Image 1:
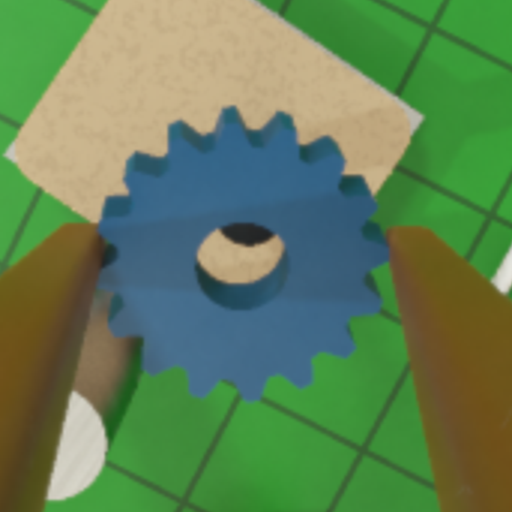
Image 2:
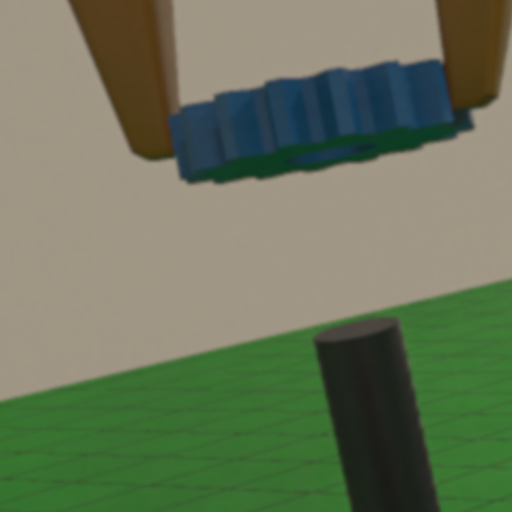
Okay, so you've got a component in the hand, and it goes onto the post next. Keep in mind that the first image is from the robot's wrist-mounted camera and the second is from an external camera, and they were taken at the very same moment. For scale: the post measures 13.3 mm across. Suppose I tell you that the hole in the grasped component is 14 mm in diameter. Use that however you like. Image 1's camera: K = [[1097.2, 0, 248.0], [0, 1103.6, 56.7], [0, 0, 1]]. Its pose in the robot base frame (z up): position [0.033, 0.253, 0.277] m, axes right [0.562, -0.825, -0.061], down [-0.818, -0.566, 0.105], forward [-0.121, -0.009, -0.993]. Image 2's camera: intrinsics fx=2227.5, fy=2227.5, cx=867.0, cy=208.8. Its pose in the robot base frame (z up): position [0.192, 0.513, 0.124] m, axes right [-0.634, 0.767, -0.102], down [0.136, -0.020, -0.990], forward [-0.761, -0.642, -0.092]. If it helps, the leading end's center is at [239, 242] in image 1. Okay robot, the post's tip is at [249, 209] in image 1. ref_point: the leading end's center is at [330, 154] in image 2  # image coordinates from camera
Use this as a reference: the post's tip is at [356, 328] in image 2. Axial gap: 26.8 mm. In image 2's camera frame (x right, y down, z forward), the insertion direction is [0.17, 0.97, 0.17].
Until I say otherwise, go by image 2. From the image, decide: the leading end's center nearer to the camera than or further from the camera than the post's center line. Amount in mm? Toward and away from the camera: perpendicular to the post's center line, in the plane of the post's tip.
0 mm
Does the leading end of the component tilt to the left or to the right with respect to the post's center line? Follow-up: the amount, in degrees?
left, 1°
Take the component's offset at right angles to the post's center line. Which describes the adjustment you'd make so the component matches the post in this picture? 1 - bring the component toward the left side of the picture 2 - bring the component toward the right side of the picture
1
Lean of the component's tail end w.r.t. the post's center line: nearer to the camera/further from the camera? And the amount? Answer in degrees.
further, 12°
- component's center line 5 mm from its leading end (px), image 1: [240, 254]
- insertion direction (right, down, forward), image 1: [0.00, -0.02, 1.00]
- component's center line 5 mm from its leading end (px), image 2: [324, 121]
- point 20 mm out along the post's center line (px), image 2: [328, 201]
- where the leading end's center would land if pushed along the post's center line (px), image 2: [368, 326]
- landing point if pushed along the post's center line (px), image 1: [240, 214]
